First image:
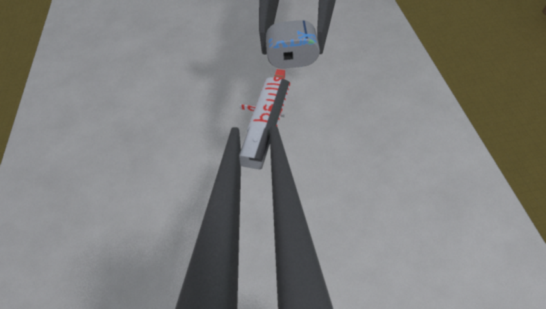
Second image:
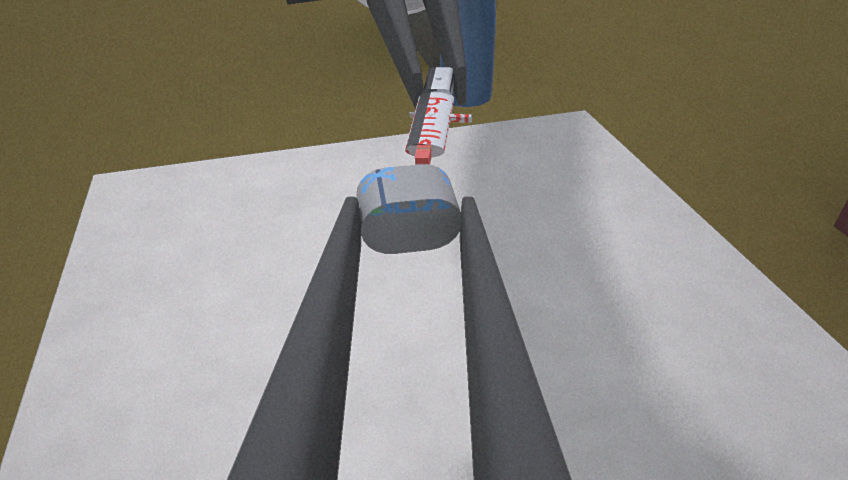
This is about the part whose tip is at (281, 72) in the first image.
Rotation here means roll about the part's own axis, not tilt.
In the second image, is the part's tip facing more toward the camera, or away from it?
Toward
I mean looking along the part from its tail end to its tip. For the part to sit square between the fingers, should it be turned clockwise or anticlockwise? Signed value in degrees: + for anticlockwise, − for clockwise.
-2
